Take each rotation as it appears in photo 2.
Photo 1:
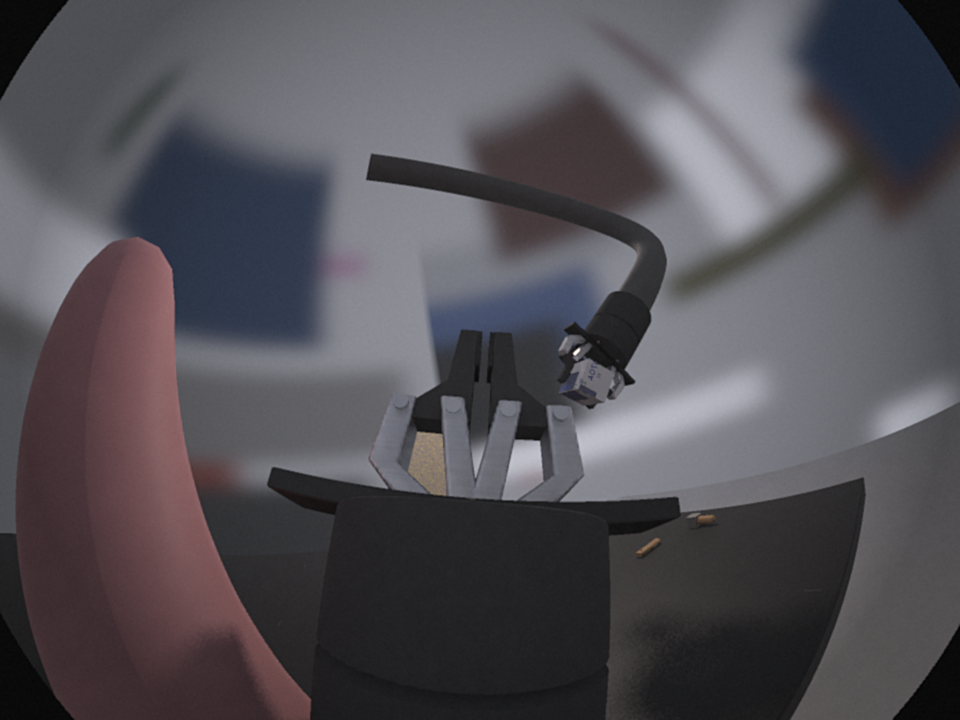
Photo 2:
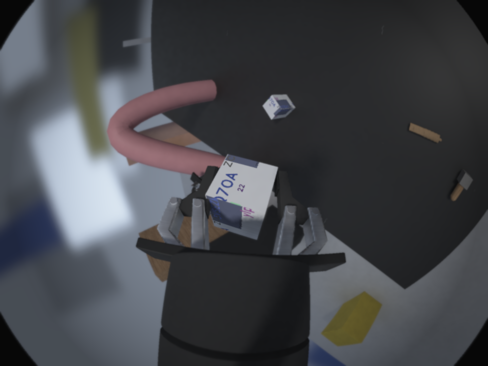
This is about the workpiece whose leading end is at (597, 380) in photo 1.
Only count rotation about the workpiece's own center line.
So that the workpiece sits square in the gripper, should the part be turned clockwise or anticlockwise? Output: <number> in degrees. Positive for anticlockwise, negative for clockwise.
14
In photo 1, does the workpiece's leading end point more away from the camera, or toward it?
Toward
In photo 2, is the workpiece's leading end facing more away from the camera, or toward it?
Away
